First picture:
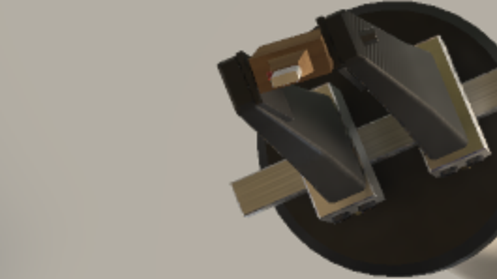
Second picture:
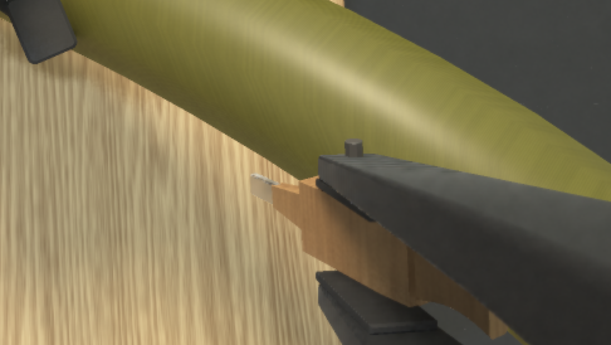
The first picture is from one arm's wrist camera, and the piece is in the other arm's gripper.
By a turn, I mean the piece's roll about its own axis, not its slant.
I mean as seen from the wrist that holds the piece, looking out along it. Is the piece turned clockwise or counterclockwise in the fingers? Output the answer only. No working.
Counterclockwise
